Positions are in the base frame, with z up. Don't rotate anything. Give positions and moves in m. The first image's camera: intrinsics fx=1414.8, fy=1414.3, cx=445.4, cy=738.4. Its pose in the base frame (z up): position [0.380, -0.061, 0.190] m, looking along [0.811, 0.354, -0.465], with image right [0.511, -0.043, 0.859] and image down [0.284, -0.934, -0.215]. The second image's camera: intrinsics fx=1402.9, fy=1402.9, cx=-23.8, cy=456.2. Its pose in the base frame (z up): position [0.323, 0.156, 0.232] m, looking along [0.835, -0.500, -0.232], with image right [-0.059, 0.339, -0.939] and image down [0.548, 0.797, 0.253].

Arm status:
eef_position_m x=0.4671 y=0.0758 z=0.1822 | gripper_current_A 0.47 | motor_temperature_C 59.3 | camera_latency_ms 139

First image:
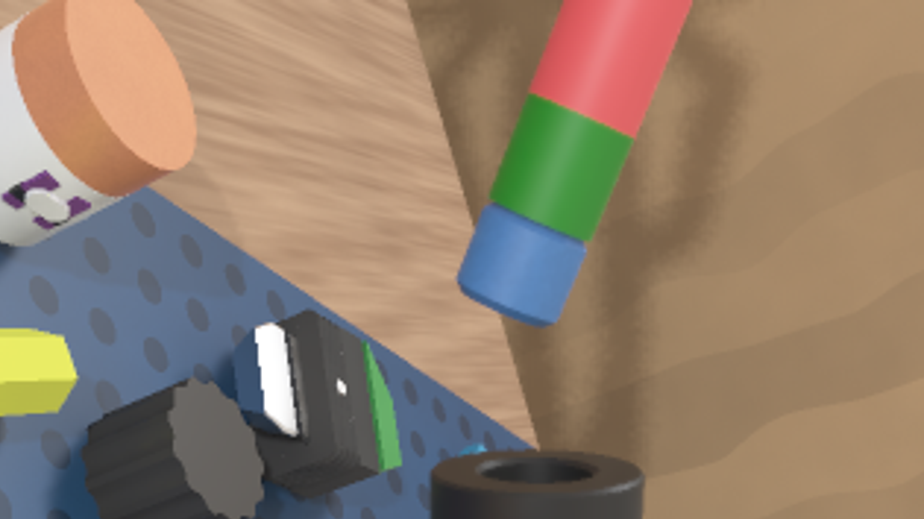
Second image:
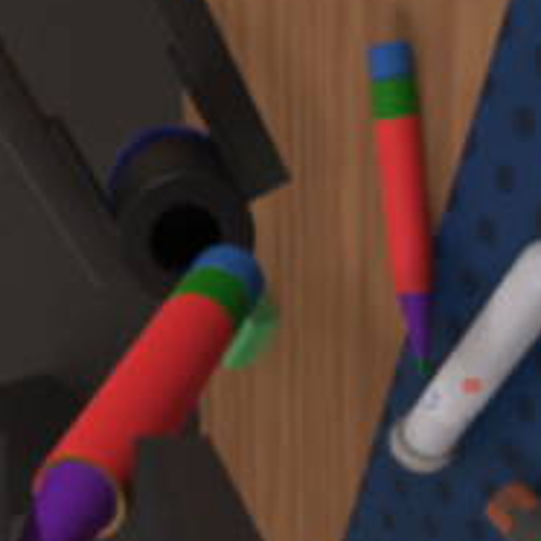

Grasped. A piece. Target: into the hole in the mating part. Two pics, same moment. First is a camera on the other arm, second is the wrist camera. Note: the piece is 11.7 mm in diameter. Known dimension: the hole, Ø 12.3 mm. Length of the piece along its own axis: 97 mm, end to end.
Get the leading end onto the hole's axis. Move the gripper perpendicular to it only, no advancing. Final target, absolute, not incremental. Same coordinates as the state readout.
x=0.4657 y=0.0721 z=0.1871
